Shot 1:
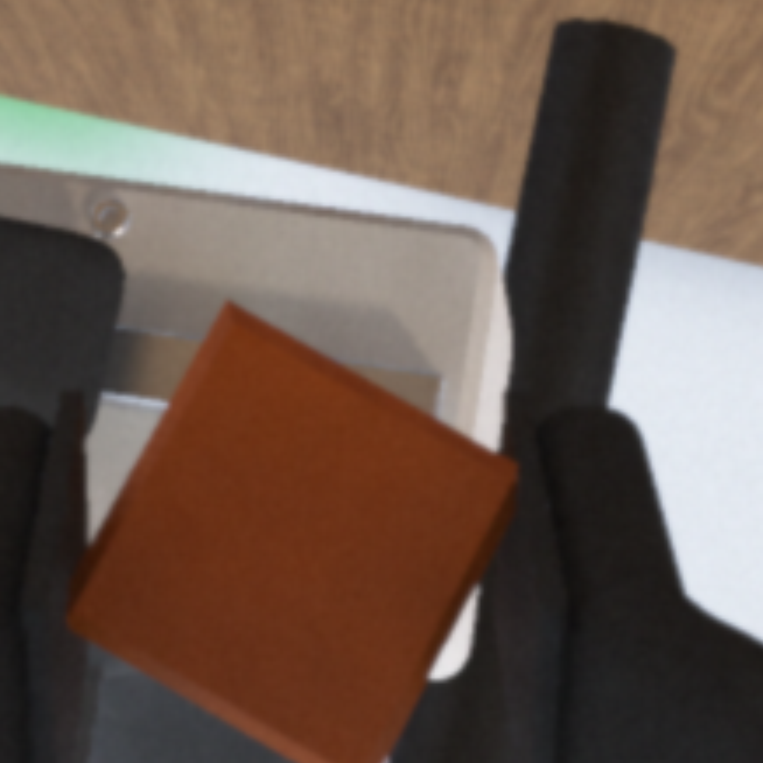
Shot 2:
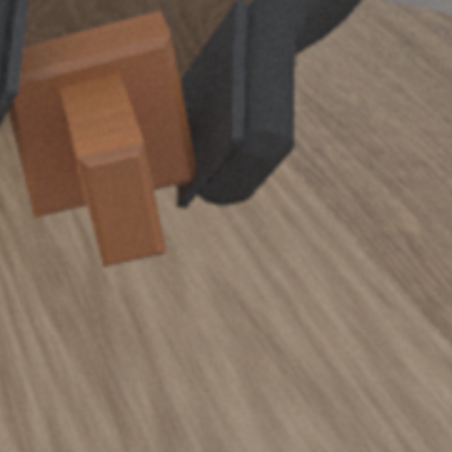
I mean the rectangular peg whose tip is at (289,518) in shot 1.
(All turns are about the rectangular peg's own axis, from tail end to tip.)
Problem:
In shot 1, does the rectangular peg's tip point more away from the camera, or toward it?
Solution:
Away
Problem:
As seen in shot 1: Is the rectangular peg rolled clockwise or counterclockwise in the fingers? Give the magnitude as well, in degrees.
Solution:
29° clockwise
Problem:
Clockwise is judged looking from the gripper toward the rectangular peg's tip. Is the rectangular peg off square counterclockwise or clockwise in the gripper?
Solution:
Clockwise
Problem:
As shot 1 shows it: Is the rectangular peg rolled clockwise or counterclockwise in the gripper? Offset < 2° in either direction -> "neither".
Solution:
Clockwise
